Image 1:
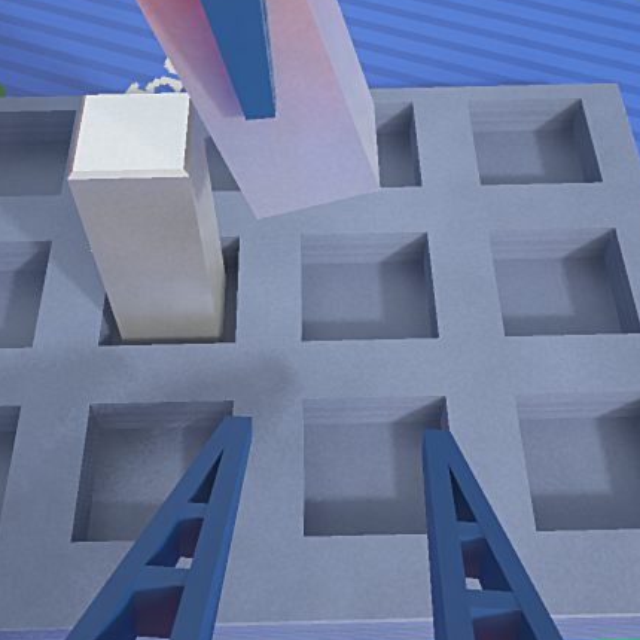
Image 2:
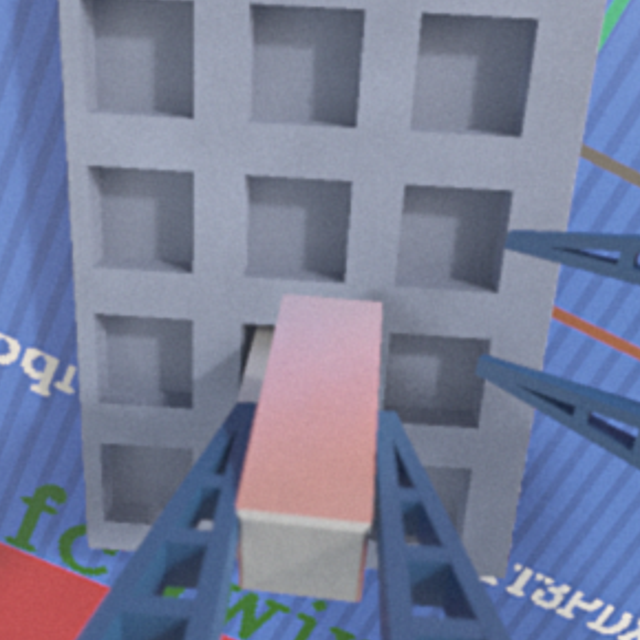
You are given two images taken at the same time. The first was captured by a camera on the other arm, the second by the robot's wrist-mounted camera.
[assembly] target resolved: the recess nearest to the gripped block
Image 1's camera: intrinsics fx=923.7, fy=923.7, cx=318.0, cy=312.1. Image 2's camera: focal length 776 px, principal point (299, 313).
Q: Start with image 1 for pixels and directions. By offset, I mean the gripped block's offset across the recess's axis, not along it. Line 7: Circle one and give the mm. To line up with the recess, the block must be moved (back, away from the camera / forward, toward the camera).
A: Back, away from the camera, 10.7 mm
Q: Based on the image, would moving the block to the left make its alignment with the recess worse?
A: Yes
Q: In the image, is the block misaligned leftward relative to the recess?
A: Yes
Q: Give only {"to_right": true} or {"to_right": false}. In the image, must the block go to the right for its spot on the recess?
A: {"to_right": true}
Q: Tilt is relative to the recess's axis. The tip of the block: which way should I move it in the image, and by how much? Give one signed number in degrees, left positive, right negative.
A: 17°
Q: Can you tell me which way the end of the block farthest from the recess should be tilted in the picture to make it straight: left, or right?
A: Right
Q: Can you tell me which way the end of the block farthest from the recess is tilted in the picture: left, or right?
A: Left
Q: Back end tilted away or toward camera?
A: away
